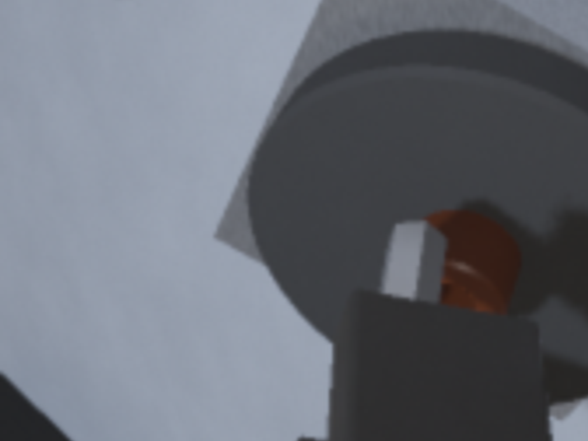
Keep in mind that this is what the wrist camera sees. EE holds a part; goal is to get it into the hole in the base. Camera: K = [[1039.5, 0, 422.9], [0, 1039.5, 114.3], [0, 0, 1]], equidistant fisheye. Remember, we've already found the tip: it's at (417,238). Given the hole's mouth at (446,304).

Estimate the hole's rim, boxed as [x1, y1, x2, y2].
[419, 285, 474, 323]

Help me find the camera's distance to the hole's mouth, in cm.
11.5 cm

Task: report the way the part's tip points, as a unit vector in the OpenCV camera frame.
[0.10, -0.60, 0.79]

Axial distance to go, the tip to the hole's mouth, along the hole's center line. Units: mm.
0.6 mm

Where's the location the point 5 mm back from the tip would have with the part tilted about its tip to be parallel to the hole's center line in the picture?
(403,272)

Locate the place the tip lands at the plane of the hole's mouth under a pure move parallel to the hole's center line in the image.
(419,235)

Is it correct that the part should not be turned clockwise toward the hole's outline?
No

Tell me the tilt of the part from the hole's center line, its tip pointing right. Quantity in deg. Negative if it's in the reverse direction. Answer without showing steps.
-10

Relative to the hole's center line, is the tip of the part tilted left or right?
left

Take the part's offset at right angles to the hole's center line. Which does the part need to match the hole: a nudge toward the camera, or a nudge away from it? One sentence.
It needs a nudge away from the camera.
